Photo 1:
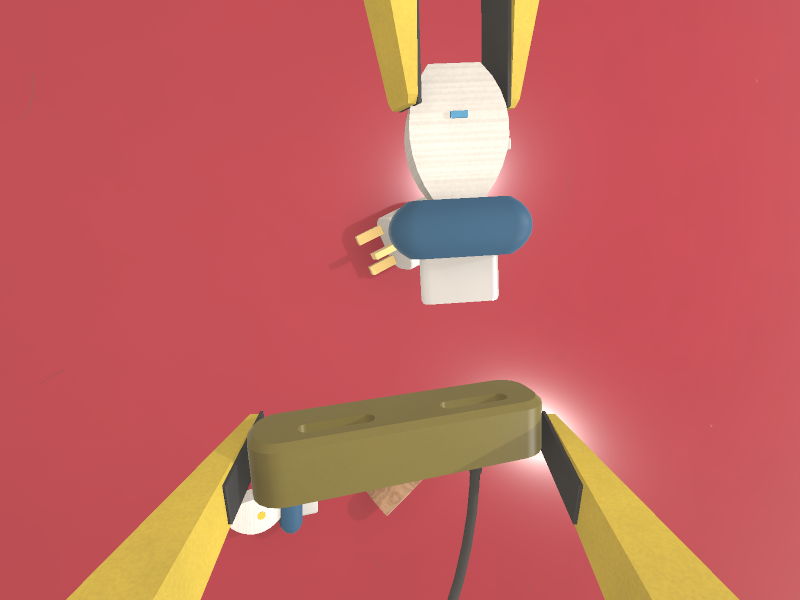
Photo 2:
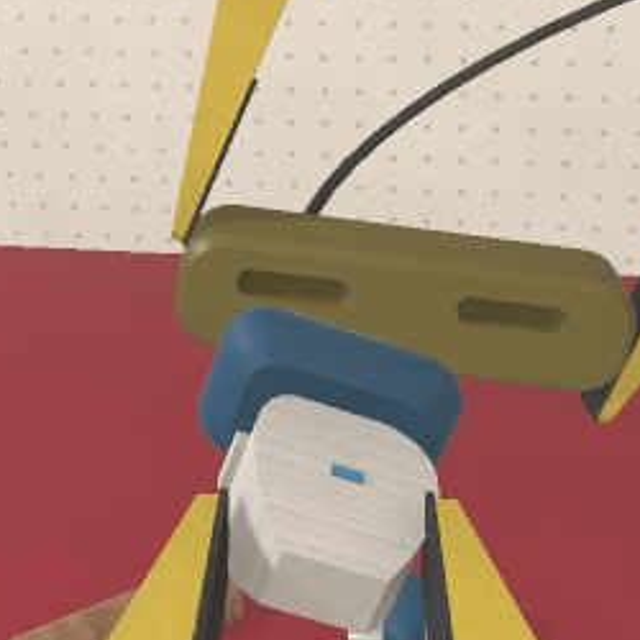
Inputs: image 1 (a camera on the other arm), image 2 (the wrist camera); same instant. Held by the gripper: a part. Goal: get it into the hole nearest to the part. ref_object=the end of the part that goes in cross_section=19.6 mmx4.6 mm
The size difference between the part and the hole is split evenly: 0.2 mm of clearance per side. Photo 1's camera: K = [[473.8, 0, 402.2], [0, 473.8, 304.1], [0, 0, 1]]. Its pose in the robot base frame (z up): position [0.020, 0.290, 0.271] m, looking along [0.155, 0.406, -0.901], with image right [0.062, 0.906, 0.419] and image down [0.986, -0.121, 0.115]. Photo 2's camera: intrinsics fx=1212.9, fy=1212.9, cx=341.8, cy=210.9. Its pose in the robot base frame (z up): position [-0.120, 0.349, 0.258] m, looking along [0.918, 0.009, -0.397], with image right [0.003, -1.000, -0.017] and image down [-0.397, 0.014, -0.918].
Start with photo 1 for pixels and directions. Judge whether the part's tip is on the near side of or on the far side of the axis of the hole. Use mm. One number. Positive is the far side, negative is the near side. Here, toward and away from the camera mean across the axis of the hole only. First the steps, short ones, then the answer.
Photo 1: tip at (460, 301), hole at (474, 400)
Photo 2: tip at (332, 338), hole at (293, 288)
Let g be the gap along the axis, d the offset away from photo 1's camera, and s the offset to the right in photo 1
s ≈ -3.1 mm
In photo 1 it looks 24.6 mm out along the axis: 0.92 g + 0.38 d = 24.6
In photo 2 it looks 6.9 mm out along the axis: 0.42 g + 0.82 d - 0.39 s = 6.9
Solving: g = 30.3 mm, d = -8.6 mm
=> -8.6
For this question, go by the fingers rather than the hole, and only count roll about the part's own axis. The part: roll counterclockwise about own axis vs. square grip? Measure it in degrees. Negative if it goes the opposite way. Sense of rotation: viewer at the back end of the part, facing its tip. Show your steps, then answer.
Across its tip, its midline runs from (424, 303) to (496, 298)
Square in the fingers, that would run from (427, 305) to (491, 297)
So it's rolled about 19° clockwise
=> -19
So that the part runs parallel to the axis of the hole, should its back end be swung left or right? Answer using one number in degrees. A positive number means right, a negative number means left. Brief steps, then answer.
Tip at (460, 301)
50 mm back along its center line: (452, 92)
If it were straight, that would be at (455, 90)
The difference has a component of 3.3 px left
At about 4.3 px/mm, that's 3.3 / 4.3 = 0.8 mm
Its back end leans asin(0.8 / 50) = 1° that way, so its tip points right
=> 1
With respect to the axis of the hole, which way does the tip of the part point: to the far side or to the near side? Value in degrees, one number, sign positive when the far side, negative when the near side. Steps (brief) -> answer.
If it were straight, the part would be seen about 79° from end-on
It's seen about 81° from end-on
Its back end leans 81 - 79 = 2° to the far side, so its tip points to the near side
=> -2
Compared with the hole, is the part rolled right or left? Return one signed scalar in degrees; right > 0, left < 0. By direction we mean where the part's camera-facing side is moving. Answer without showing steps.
-12
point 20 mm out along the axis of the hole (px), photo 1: (472, 331)
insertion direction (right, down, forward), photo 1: [0.05, 0.98, 0.19]
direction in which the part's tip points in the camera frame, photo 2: [0.01, -0.40, 0.92]
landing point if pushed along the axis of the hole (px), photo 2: (334, 258)
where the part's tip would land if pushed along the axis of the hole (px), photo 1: (463, 413)
